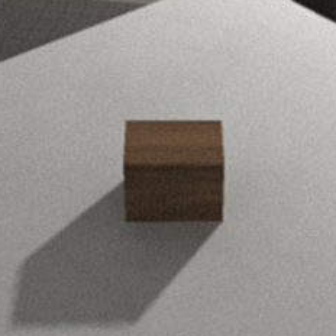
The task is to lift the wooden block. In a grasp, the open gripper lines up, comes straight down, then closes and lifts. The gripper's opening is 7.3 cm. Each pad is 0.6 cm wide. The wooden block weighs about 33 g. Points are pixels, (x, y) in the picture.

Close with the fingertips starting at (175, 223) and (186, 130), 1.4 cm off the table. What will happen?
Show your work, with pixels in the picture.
Way in: clear.
The fingers overlap it by 2.0 cm from their tips.
Width at the pads: 3.5 cm
Once gripped, the pads press on it about 5° from head-on.
Weight: about 33 g
Center of mass: (174, 170), 0.3 cm horizontally from the middle of where it's gripped
The pads can hold that.
Answer: It's held firmly, and lifts cleanly.
